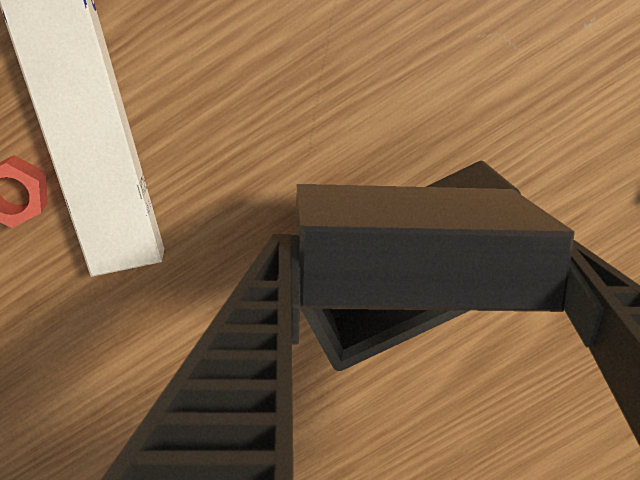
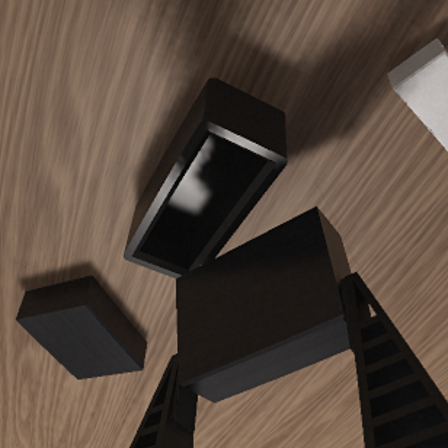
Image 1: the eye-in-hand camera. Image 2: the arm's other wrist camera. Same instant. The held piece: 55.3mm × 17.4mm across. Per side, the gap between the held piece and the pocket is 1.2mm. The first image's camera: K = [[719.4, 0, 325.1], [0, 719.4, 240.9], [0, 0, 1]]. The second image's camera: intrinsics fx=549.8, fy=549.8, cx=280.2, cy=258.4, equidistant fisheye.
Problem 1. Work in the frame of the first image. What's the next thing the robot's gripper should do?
Tilt the held piece's back end 4° right and 6° down in the image, pivoting on its leading end. Turn it 27° counterclockwise, as seen from its back end. Shift the held piece 8.3 mm right and 21.9 mm down in the image. Then push it straight in.
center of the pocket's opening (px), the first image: [423, 282]
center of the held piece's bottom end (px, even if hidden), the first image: [402, 218]
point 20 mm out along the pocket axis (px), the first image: [443, 316]
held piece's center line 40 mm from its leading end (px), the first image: [434, 267]
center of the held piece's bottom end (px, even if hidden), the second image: [256, 255]
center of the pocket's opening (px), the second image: [197, 213]
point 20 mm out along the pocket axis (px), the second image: [191, 258]
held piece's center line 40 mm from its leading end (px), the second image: [271, 358]
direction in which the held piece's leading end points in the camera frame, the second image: [-0.14, -0.76, 0.64]
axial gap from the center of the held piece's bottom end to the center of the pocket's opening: 6.5 mm
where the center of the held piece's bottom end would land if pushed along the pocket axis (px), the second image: [256, 241]
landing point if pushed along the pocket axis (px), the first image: [397, 210]
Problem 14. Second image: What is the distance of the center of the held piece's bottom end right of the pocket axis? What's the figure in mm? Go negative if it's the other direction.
20.6
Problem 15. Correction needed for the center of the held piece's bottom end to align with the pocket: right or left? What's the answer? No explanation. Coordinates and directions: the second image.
left
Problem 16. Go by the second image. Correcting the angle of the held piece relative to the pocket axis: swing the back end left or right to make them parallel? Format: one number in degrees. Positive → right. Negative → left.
-7
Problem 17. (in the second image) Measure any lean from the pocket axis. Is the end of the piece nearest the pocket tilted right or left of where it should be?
left
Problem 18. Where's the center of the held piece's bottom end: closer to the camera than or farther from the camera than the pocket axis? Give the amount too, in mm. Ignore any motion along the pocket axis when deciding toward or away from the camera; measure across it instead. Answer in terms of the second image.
farther, 11.2 mm
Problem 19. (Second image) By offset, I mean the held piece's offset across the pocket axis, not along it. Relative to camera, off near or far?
Far
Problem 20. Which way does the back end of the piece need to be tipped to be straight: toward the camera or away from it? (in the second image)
The back end needs to be tipped toward the camera.
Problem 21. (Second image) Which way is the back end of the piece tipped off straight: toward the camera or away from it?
The back end is tipped away from the camera.
